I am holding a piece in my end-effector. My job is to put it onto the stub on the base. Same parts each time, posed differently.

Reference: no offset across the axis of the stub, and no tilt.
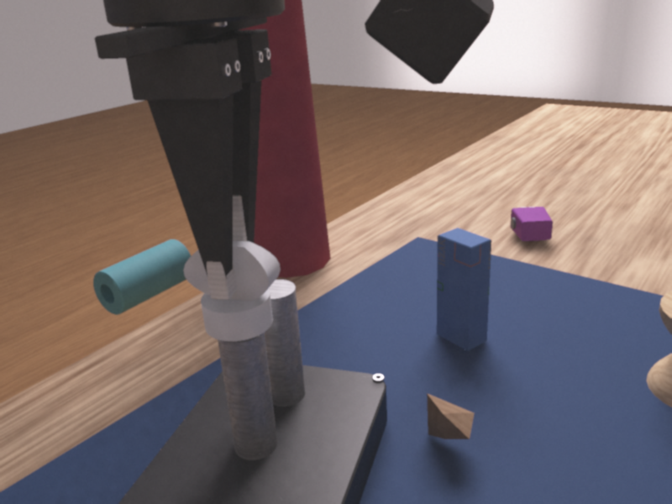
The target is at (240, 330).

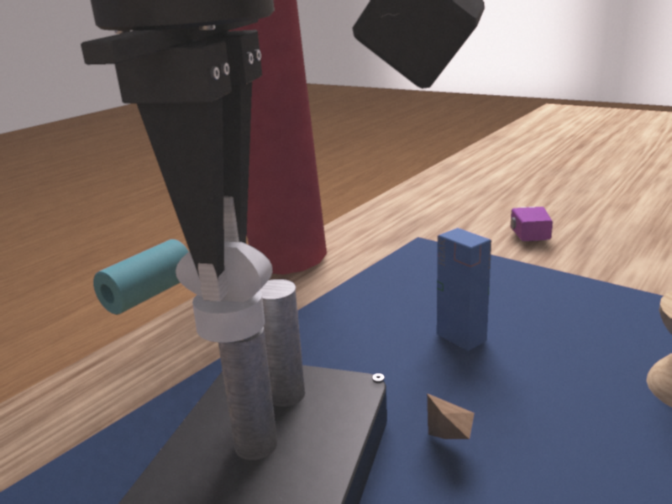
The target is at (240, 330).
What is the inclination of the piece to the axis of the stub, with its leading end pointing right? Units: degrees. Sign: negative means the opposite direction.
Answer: -1
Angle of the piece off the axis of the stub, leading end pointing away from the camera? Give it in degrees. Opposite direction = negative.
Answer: -2
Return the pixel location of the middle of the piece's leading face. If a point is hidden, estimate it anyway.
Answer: (230, 325)

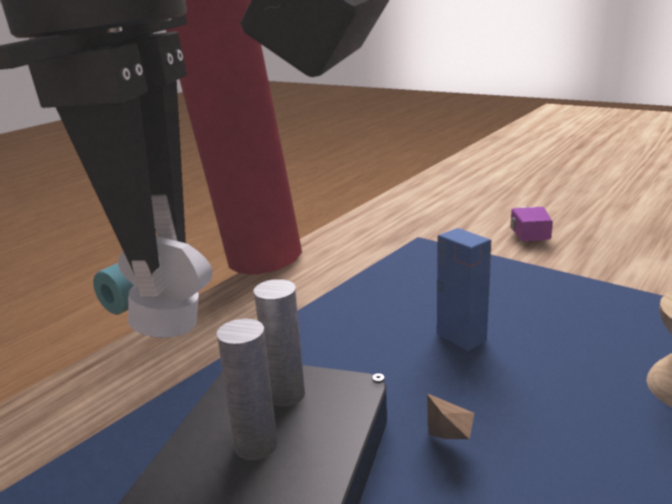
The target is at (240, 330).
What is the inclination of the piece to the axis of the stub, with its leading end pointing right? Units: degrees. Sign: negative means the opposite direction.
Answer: -12
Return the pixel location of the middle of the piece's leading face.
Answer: (162, 320)

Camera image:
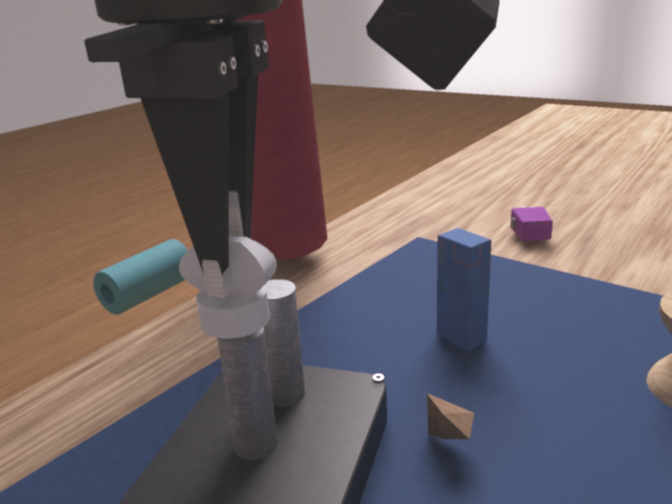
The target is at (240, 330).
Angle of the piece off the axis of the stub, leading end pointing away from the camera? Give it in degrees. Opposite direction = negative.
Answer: -1
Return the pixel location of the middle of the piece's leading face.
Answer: (235, 321)

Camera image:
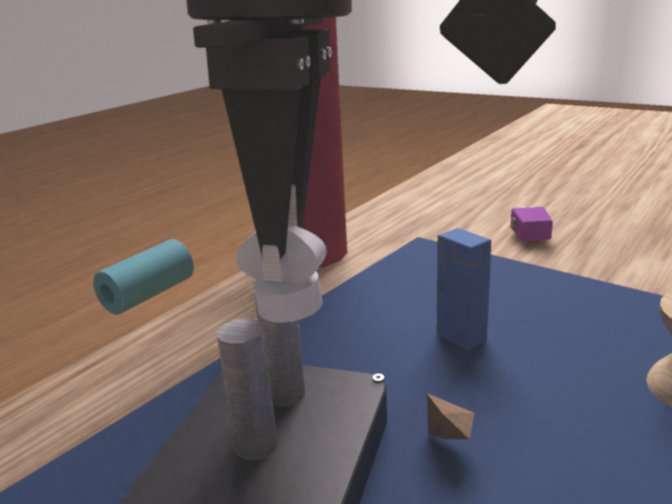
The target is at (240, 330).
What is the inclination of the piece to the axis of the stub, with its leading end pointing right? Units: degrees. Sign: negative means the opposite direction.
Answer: 4
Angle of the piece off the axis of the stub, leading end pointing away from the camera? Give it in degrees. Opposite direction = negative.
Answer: -2
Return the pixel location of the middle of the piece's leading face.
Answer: (290, 306)

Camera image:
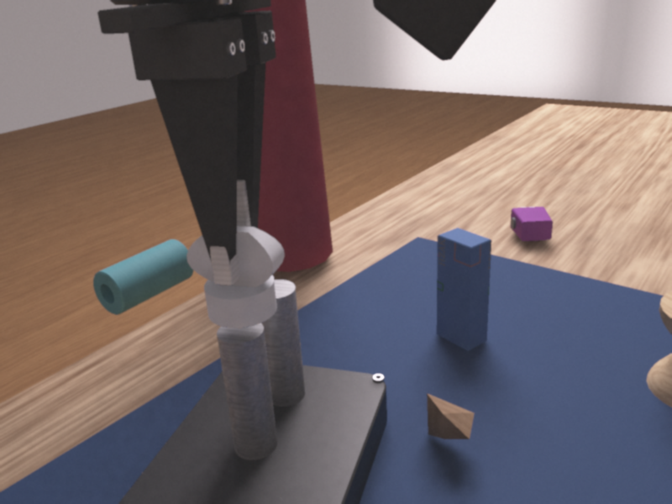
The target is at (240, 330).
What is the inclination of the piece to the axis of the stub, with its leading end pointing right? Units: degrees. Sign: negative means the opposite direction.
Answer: 0
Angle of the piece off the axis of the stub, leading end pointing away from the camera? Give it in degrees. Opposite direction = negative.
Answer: 0
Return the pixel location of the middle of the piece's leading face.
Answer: (242, 310)
